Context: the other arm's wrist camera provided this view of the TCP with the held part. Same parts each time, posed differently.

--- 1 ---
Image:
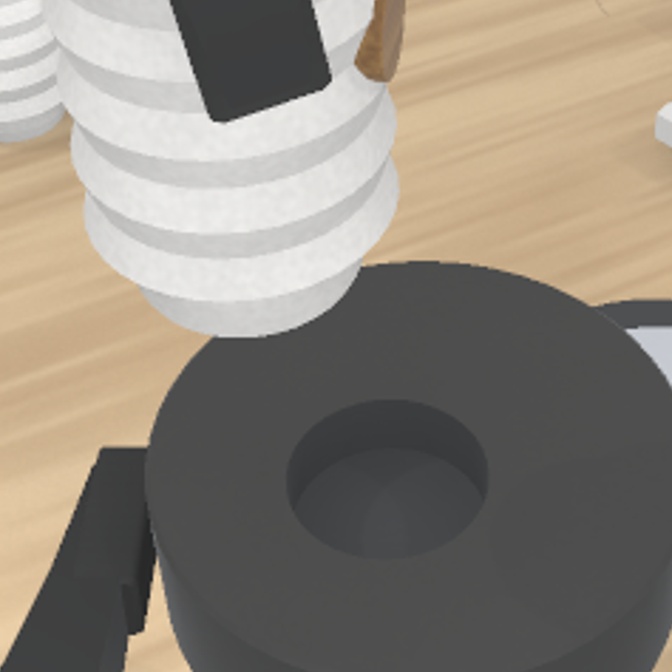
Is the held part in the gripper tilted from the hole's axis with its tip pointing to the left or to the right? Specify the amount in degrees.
0.0°

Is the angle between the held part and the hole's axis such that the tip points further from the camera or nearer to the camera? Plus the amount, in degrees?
0.0°

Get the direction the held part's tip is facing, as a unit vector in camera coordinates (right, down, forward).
[0.03, 0.79, 0.62]

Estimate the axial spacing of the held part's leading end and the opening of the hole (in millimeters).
29

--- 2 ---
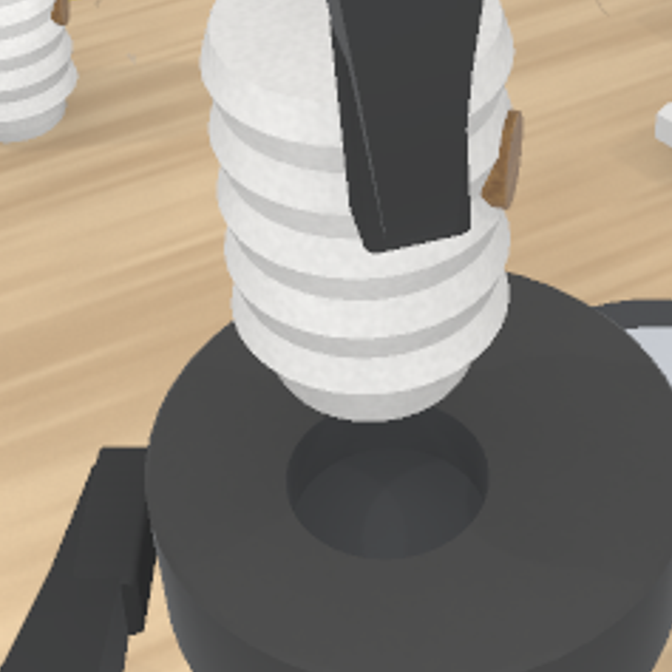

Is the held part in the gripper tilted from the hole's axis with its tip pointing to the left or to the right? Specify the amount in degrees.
0.0°

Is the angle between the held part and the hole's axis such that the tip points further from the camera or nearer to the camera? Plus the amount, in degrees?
0.0°

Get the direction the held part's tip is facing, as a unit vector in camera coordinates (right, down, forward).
[0.03, 0.79, 0.62]

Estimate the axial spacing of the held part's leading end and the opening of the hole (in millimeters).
11

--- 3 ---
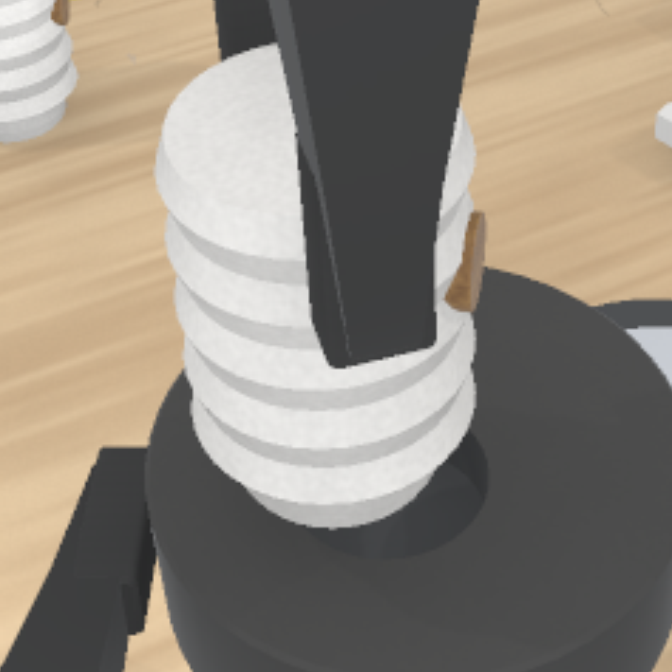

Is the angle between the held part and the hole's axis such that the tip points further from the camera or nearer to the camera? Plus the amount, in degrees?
1.3° nearer

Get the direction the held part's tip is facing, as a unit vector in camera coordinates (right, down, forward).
[0.03, 0.80, 0.60]

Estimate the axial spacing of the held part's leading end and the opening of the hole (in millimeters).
6

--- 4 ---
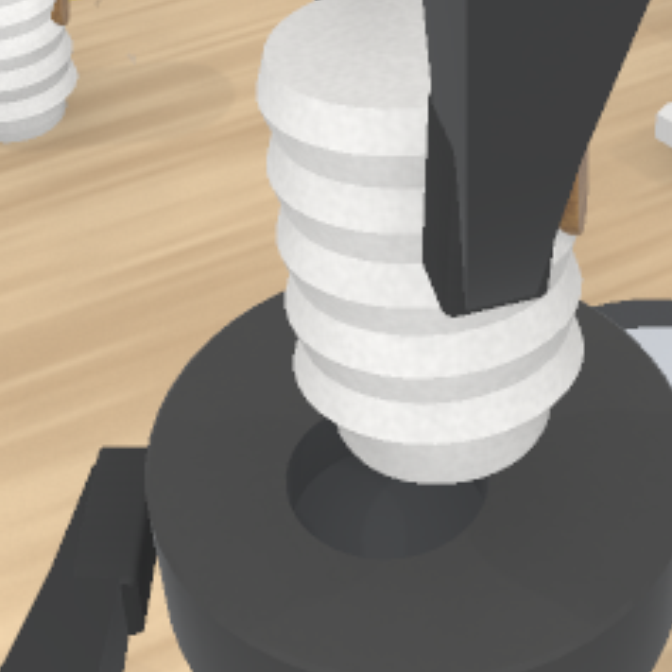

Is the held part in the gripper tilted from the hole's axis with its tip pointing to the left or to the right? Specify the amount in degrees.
2.7° right

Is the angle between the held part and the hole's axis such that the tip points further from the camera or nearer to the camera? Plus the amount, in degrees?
8.8° nearer

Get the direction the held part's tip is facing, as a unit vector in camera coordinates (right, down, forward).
[0.08, 0.87, 0.49]

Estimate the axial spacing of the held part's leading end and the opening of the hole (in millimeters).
11

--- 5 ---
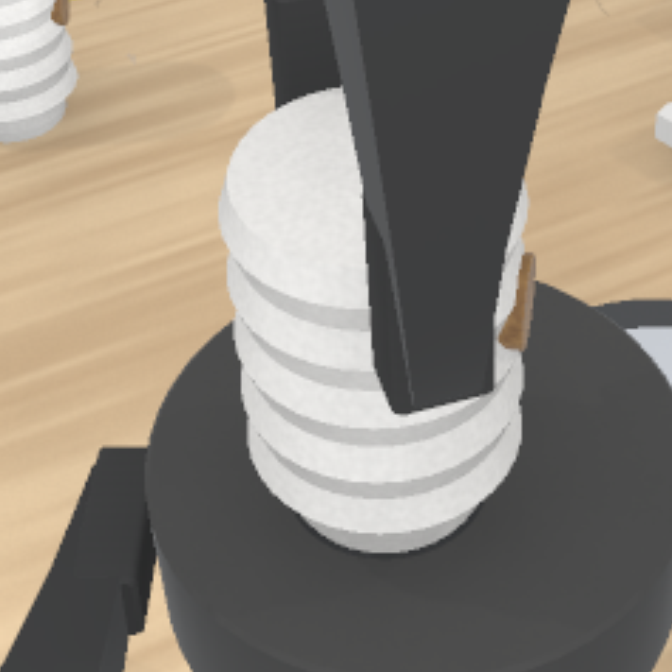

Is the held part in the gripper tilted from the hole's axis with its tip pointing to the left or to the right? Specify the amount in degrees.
0.0°

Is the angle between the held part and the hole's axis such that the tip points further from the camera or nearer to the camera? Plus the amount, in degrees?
0.0°

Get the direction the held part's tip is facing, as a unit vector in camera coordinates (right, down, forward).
[0.03, 0.79, 0.62]

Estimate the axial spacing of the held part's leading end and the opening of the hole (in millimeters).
0

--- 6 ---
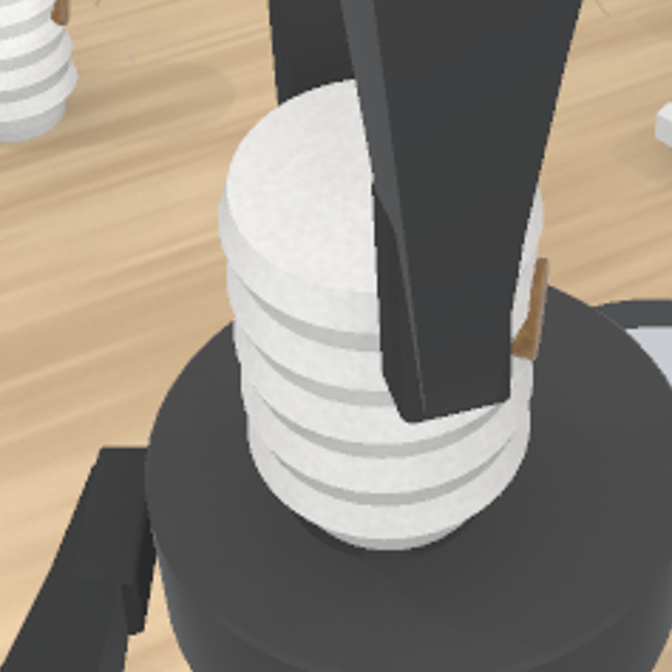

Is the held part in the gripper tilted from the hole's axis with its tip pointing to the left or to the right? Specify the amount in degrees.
0.3° left

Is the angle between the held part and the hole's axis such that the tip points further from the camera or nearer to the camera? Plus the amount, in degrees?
5.3° further

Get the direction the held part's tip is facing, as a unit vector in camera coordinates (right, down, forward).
[0.02, 0.73, 0.69]

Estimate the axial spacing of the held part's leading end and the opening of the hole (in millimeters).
4

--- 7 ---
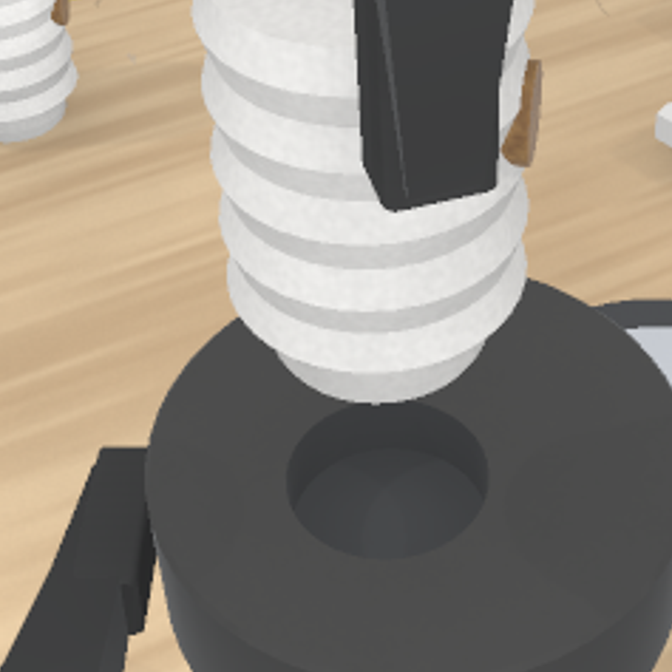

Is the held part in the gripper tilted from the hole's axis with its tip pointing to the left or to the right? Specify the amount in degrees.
0.0°

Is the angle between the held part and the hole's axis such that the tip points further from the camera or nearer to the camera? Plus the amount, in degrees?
0.0°

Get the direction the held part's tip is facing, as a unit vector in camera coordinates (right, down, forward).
[0.03, 0.79, 0.62]

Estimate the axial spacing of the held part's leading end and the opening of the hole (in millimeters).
20

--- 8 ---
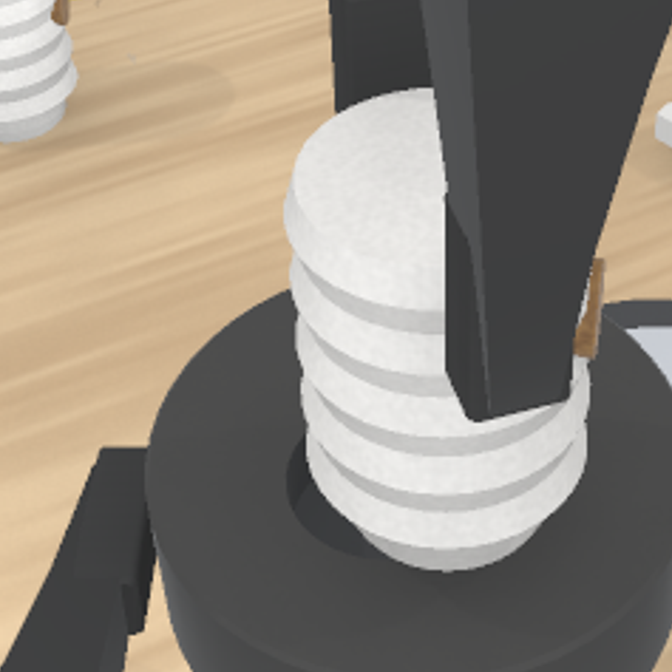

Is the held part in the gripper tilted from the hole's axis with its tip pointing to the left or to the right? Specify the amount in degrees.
0.2° right

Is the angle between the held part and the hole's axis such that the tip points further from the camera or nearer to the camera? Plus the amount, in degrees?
1.9° nearer

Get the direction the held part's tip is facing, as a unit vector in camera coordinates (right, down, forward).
[0.03, 0.81, 0.59]

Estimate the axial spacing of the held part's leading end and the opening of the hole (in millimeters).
2
